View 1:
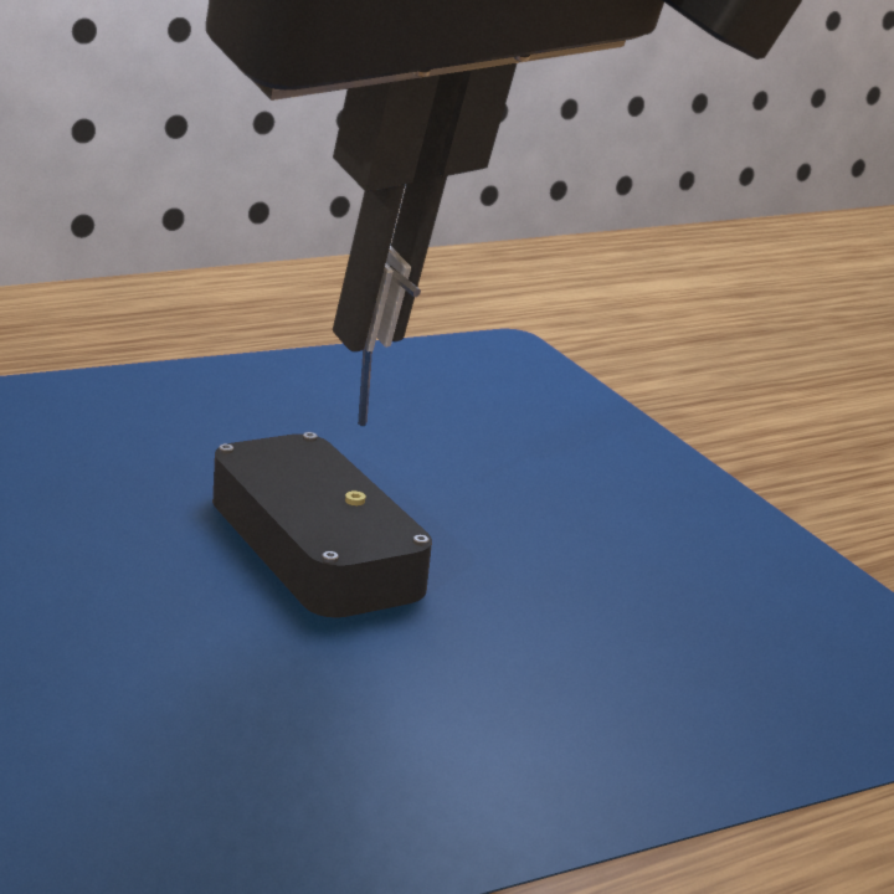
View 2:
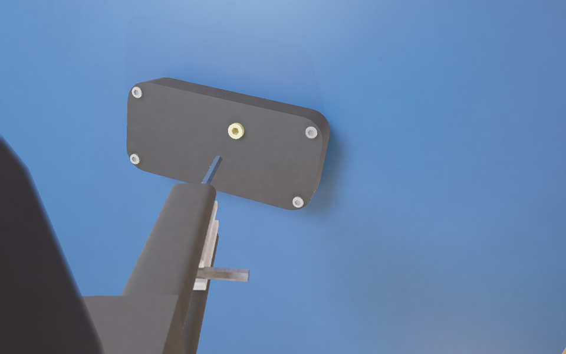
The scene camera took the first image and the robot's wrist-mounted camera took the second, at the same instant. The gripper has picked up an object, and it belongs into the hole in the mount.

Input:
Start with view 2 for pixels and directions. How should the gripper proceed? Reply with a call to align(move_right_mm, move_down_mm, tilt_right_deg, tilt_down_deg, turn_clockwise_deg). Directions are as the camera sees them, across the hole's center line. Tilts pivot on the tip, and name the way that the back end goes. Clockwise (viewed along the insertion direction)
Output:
align(-4.7, -3.5, -10, -9, 8)
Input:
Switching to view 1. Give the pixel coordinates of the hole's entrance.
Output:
(355, 495)
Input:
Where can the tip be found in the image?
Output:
(362, 424)
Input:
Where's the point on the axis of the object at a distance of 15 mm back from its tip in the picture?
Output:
(365, 387)
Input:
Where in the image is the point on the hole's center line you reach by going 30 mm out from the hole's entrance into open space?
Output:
(362, 414)
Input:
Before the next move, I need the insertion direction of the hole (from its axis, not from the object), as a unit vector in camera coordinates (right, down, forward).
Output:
[-0.10, 0.90, 0.42]
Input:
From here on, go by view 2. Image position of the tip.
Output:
(218, 158)
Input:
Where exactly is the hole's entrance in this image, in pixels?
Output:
(235, 131)
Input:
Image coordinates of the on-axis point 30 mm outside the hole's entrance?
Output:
(205, 149)
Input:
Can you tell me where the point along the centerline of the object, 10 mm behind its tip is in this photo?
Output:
(212, 170)
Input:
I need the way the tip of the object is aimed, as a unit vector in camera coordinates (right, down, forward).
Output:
[0.10, -0.47, 0.88]
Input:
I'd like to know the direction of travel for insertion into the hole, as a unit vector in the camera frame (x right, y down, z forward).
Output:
[0.27, -0.32, 0.91]
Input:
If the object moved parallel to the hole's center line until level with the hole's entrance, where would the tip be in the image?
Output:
(245, 139)
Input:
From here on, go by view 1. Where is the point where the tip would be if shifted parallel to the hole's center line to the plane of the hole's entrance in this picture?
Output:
(355, 503)
